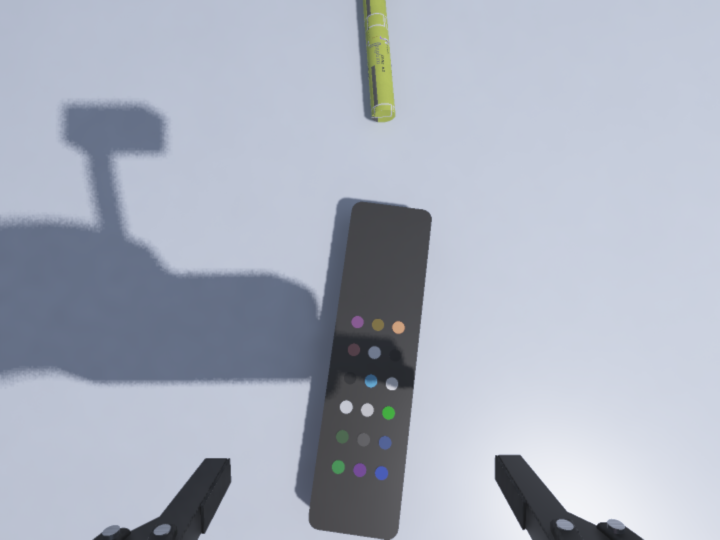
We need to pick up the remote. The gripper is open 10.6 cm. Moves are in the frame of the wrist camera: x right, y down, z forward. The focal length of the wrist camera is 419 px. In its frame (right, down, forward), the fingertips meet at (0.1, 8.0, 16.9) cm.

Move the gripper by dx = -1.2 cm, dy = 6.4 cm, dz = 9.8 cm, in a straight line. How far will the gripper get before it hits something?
About 9.4 cm

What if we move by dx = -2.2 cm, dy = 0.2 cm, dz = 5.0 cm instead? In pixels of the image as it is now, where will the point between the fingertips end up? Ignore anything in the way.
(319, 426)

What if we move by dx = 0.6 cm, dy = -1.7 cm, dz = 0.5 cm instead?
(378, 421)

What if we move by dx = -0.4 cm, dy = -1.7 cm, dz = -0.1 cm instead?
(351, 426)

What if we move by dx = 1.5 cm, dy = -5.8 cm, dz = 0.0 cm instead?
(399, 324)

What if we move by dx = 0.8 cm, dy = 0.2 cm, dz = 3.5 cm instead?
(377, 438)

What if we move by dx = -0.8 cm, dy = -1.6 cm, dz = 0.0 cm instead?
(342, 427)

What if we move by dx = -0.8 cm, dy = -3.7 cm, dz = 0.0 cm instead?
(342, 376)
